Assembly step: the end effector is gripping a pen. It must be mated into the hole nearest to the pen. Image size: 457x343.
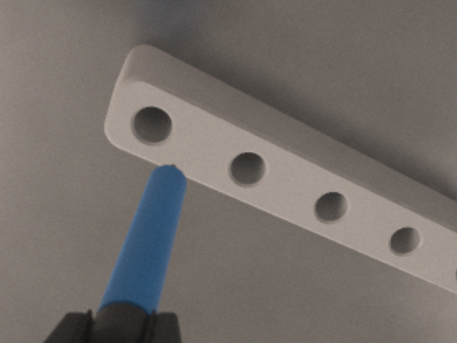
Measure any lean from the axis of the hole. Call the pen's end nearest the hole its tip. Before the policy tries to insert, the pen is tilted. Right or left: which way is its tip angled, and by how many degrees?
Right, 5 degrees
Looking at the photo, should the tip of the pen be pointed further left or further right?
It should be pointed further left.
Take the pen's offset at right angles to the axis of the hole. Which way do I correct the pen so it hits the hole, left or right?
left
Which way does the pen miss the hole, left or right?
right
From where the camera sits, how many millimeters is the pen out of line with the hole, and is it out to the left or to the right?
7.1 mm, to the right
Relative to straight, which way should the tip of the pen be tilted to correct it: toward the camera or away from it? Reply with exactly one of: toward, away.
toward
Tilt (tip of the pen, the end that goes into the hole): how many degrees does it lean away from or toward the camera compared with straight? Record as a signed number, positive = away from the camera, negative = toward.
5°
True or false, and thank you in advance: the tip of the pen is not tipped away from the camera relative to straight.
False
